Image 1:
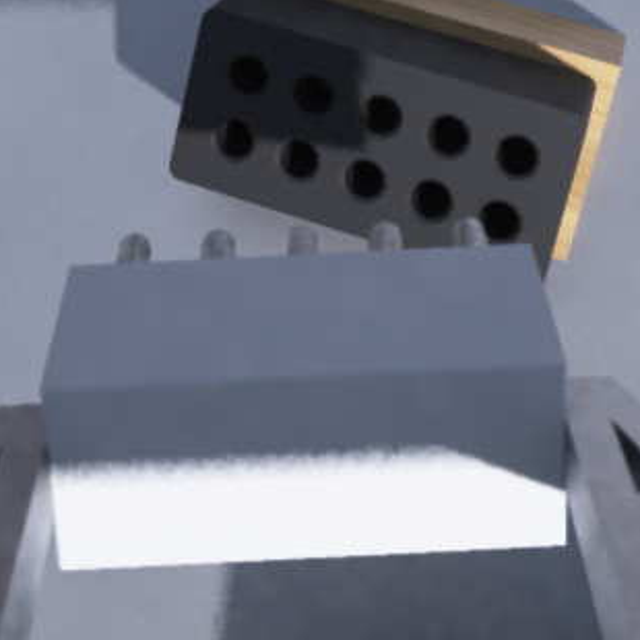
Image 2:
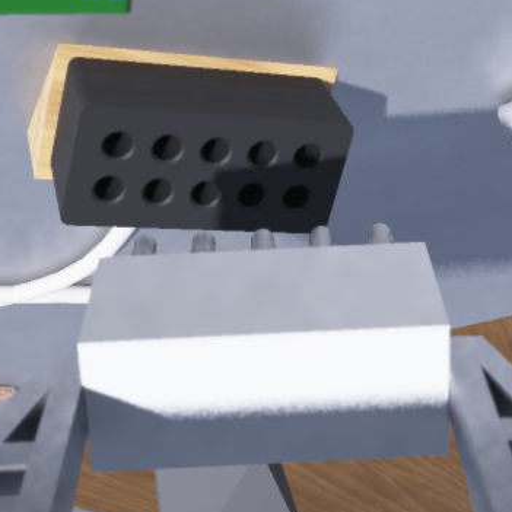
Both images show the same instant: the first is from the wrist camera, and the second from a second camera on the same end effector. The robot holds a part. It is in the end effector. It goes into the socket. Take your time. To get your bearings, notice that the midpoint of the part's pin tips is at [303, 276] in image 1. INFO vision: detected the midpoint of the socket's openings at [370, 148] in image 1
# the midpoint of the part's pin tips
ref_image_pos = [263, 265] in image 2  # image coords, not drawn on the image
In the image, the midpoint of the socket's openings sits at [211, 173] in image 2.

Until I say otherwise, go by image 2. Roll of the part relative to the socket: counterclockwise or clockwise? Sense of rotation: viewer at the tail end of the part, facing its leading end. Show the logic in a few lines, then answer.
Across its leading end, its midline runs from [136, 271] to [390, 259]
Matched to the socket, that would run from [138, 242] to [387, 288]
So it's rolled about 15° counterclockwise
Answer: Counterclockwise
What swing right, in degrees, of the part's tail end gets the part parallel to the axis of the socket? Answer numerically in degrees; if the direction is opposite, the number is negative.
11
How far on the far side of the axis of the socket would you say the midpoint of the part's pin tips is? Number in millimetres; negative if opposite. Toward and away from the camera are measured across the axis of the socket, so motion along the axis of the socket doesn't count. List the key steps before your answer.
Image 2: leading end at [263, 265], socket at [211, 173]
Image 1: leading end at [303, 276], socket at [370, 148]
Let g be the gap along the axis, d the offset away from image 2's camera, and s the offset to the right in image 2
s ≈ 1.8 mm
In image 2 it looks 14.4 mm out along the axis: 0.58 g + 0.82 d - 0.01 s = 14.4
In image 1 it looks 13.9 mm out along the axis: 0.36 g - 0.61 d + 0.71 s = 13.9
Solving: g = 29.5 mm, d = -3.3 mm
Answer: -3.3
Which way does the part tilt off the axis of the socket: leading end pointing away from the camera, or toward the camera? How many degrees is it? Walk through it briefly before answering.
Leading end at [263, 265]
20 mm back along its center line: [266, 351]
If it were straight, that would be at [307, 365]
The difference has a component of 25.0 px toward the camera
At about 6.11 px/mm, that's 25.0 / 6.11 = 4.1 mm
Its tail end leans asin(4.1 / 20) = 12° that way, so its leading end points away from the camera
Answer: Away, 12 degrees
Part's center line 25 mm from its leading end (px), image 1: [307, 434]
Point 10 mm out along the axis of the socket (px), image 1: [352, 176]
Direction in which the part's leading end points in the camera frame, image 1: [-0.02, -0.29, 0.96]
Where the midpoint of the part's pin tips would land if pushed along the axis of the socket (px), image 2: [214, 153]
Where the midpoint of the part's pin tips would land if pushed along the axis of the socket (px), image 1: [364, 178]
